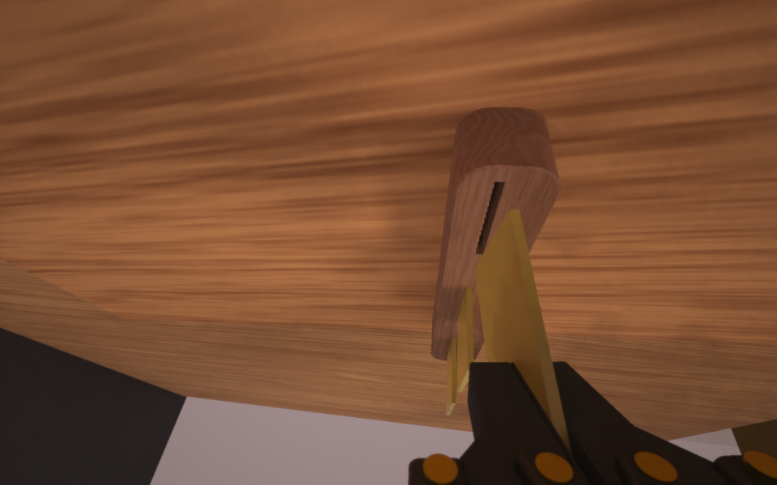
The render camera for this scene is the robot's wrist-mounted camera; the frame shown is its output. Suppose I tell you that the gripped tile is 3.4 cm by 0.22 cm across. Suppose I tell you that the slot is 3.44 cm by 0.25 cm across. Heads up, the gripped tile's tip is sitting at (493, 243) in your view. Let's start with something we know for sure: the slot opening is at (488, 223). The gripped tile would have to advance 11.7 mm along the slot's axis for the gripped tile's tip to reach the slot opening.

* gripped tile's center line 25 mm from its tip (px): (509, 338)
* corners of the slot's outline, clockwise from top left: (494, 182), (504, 182), (482, 254), (475, 254)
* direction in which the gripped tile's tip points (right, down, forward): [-0.01, -0.89, 0.45]
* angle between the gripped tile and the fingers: 49°
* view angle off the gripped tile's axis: 65°
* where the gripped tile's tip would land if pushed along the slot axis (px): (491, 209)
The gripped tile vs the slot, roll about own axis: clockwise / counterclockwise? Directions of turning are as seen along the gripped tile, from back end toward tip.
clockwise
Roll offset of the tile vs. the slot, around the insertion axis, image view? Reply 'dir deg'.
cw 4
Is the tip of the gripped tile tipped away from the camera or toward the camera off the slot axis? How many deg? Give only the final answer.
toward, 10°
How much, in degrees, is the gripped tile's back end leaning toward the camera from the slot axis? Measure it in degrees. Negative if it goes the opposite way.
-10
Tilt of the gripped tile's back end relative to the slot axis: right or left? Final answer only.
right
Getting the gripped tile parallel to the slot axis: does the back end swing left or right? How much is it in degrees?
left, 5°
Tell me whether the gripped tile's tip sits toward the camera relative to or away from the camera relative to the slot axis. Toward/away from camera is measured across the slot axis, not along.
toward
